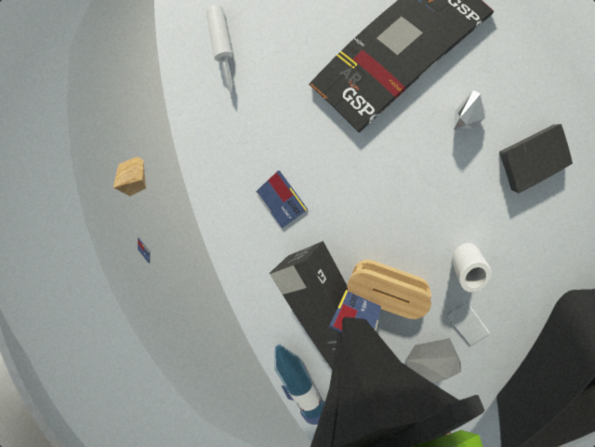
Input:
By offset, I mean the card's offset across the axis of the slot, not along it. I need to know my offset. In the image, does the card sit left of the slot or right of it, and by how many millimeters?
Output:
Left of it, 16 mm
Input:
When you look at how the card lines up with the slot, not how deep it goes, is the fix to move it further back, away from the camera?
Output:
No
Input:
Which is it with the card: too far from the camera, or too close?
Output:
Too far from the camera, 4 mm.
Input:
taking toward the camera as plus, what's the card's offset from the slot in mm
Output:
-4 mm
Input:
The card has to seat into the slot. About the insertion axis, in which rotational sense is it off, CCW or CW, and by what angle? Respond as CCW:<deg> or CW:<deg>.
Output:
CW:4.9
